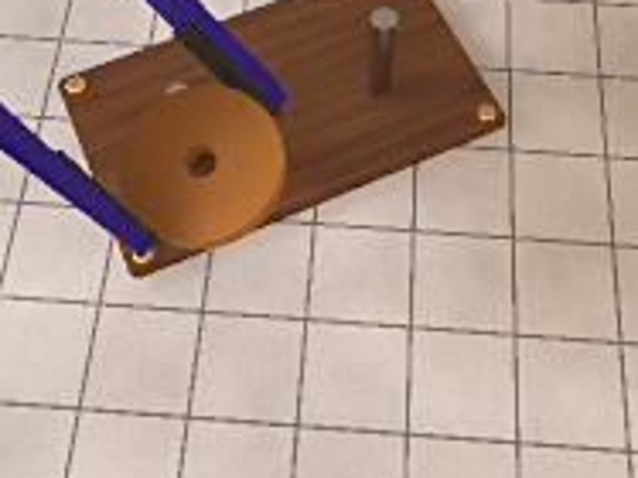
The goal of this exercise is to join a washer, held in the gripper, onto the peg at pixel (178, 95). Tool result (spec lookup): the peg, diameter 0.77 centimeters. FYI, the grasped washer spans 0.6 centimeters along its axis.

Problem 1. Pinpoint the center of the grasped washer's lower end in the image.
(205, 169)
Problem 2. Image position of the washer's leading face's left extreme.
(127, 192)
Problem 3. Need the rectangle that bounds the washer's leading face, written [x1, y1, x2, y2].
[126, 95, 286, 249]
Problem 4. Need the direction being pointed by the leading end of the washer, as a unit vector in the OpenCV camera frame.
[0.11, 0.38, 0.92]
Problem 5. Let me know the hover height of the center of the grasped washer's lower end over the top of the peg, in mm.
15.0 mm
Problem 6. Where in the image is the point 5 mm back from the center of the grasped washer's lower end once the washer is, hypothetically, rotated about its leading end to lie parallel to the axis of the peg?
(203, 160)
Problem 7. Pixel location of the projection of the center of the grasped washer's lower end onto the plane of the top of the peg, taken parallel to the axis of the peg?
(211, 196)
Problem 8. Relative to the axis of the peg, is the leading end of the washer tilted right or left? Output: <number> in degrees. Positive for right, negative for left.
8.8
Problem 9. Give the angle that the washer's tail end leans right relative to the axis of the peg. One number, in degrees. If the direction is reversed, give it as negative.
-8.8
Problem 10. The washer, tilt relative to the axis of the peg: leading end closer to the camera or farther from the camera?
Farther
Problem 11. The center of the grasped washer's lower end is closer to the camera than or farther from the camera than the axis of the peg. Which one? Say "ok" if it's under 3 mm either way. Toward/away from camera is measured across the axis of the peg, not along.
Closer
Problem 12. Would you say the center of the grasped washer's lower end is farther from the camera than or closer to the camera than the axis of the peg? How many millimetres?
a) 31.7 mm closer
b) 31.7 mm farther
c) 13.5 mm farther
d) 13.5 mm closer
a
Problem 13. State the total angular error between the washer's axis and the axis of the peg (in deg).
10.3°
